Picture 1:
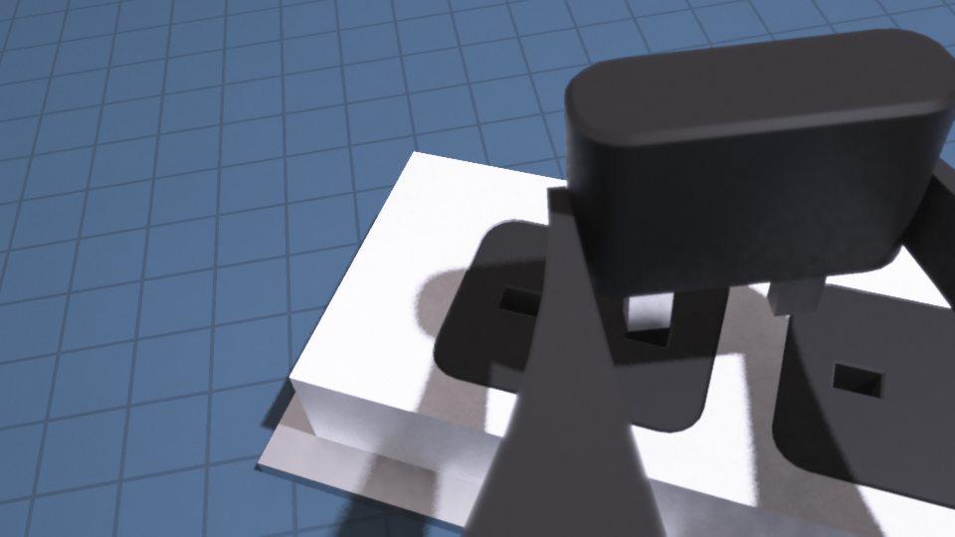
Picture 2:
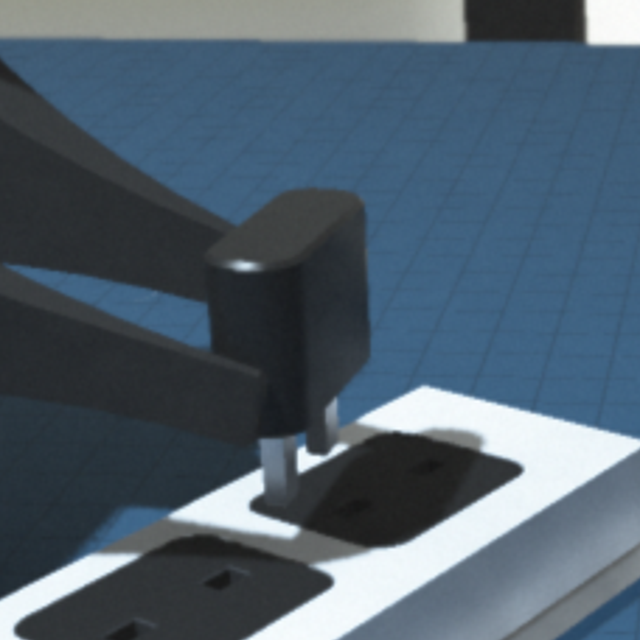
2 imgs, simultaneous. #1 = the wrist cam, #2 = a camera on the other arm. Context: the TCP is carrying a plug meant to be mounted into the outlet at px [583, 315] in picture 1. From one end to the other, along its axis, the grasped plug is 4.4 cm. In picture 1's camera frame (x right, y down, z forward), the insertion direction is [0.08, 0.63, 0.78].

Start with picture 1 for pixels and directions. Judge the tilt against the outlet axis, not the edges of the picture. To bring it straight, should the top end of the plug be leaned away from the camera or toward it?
Lean it 2 degrees toward the camera.

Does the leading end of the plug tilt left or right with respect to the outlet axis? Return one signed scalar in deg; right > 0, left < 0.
2

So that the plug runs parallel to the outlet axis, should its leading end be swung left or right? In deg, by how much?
left, 2 degrees

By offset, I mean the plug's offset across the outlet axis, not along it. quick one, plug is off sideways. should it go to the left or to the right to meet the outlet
to the left

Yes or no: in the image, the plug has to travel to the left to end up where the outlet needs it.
Yes

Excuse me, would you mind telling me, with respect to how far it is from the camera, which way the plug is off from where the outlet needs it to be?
Too near the camera

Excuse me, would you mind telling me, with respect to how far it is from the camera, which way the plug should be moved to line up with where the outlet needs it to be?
Farther from the camera

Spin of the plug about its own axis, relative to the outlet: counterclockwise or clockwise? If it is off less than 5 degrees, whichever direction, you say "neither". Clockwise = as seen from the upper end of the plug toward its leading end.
counterclockwise

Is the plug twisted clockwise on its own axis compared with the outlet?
no

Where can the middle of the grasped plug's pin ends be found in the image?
(717,313)

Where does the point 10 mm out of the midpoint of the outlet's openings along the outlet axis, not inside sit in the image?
(584,278)

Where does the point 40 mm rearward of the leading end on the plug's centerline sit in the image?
(756,106)

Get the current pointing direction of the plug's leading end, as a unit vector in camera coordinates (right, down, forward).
[0.10, 0.65, 0.75]

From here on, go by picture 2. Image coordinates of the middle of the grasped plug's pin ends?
(303,474)

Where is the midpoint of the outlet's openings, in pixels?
(389,486)

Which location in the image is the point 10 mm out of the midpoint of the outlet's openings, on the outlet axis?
(385,435)

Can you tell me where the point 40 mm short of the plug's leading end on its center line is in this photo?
(289,247)

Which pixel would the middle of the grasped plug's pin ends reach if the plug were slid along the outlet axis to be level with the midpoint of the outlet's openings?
(308,526)

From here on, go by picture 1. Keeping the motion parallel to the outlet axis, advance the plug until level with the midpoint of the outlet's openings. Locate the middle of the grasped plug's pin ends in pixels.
(709,350)
